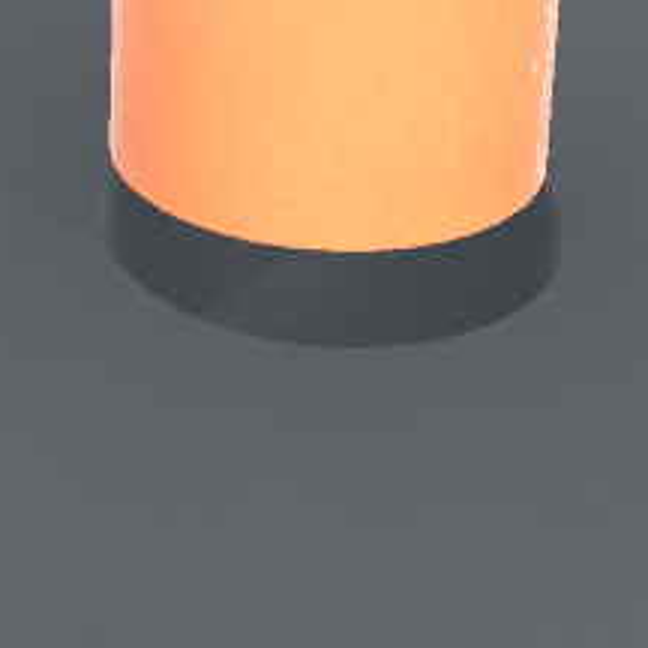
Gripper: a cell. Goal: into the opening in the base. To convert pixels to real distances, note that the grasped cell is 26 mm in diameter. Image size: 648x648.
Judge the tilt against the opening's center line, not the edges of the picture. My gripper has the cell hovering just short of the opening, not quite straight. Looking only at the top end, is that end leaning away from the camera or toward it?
Away from the camera.
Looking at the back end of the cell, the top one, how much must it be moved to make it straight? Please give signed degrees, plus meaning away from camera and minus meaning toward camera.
-5°
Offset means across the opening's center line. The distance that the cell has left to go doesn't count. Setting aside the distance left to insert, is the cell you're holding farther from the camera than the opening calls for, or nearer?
Farther
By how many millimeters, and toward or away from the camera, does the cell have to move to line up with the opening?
2 mm toward the camera.
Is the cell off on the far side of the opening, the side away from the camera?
Yes
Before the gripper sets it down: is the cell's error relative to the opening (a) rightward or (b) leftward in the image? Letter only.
b
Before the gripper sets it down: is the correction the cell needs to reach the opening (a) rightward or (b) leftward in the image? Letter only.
a
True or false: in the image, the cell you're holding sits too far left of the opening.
True
